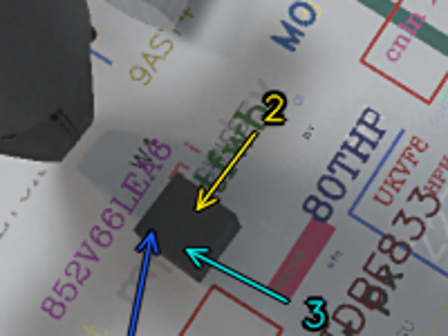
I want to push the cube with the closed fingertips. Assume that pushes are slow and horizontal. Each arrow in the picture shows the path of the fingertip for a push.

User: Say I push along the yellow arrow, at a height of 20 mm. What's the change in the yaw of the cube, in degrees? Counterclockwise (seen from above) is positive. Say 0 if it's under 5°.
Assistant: 0
